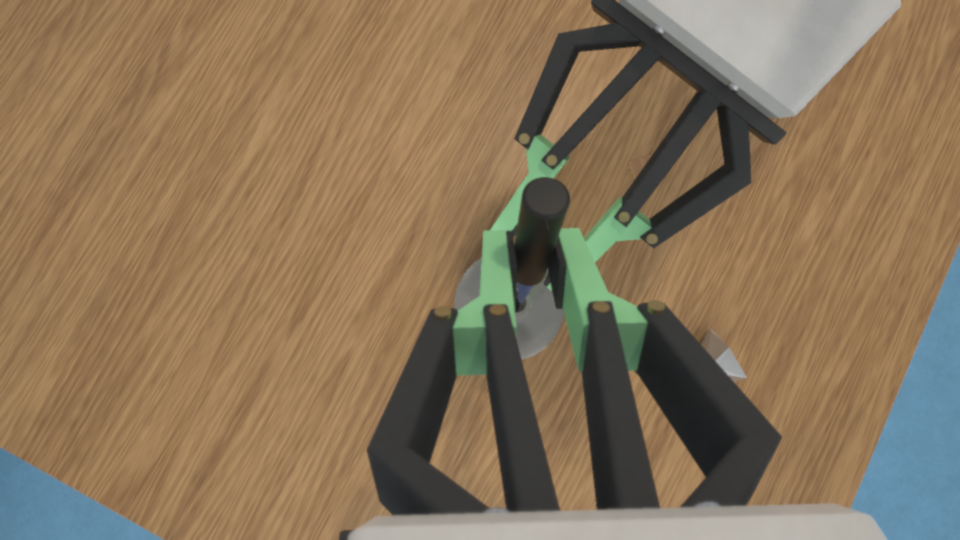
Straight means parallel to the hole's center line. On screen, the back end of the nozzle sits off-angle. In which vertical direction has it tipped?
Up
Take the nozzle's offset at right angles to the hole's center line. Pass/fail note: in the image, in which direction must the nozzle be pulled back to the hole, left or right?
Left
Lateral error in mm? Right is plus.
2 mm
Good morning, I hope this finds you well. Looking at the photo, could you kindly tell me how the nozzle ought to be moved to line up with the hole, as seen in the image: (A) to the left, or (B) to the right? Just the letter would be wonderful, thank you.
A
